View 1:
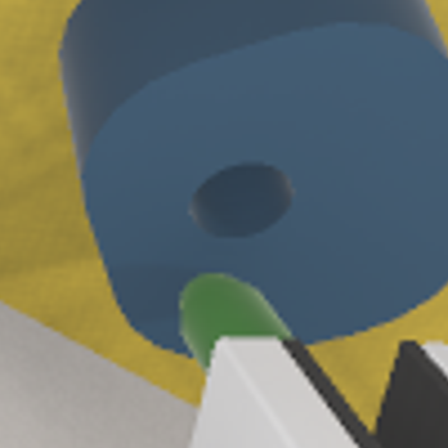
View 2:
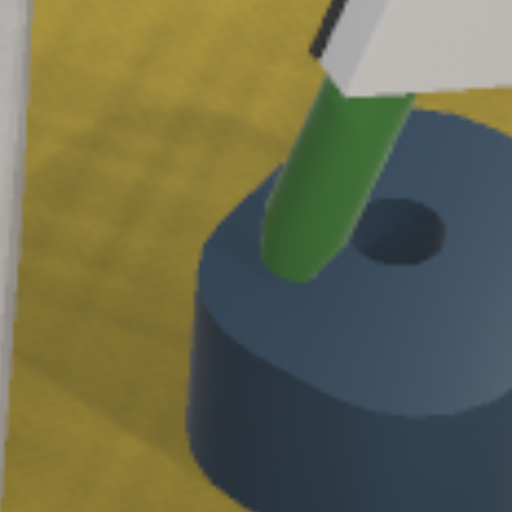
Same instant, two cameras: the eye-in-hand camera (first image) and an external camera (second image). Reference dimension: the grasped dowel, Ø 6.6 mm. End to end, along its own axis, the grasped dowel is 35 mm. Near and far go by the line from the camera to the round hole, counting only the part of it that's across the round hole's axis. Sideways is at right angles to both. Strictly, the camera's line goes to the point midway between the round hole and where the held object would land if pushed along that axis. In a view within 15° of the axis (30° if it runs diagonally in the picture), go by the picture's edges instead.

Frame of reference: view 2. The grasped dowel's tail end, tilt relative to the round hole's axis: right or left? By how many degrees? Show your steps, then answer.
Tip at [288, 261]
10 mm back along its center line: [336, 160]
If it were straight, that would be at [297, 162]
The difference has a component of 38.2 px right
At about 13.77 px/mm, that's 38.2 / 13.77 = 2.8 mm
Its tail end leans asin(2.8 / 10) = 16° that way, so its tip points left
Answer: Right, 16°
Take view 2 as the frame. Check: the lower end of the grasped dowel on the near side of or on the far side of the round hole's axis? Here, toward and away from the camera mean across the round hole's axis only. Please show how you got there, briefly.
View 2: tip at [288, 261], round hole at [397, 231]
View 1: tip at [209, 298], round hole at [241, 201]
Let g be the gap along the axis, d the offset away from view 2's camera, and s the offset to the right in view 2
s ≈ -7.8 mm
In view 2 it looks -3.0 mm out along the axis: 0.73 g + 0.69 d + 0.01 s = -3.0
In view 1 it looks 6.7 mm out along the axis: 0.67 g - 0.65 d - 0.37 s = 6.7
Solving: g = 0.8 mm, d = -5.1 mm
Answer: Near side
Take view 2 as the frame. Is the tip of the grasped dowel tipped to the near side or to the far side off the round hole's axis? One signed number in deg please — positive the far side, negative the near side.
-7
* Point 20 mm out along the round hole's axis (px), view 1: [294, 389]
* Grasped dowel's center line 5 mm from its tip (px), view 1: [228, 326]
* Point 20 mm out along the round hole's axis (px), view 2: [418, 31]
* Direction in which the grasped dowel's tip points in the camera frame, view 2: [-0.30, 0.73, 0.61]
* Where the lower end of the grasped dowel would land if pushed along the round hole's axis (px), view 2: [287, 268]
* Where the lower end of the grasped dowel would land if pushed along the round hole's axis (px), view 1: [207, 291]
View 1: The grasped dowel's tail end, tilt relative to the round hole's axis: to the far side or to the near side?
Near side
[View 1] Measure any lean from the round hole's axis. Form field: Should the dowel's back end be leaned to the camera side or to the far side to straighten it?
The back end should be leaned 14° to the far side.
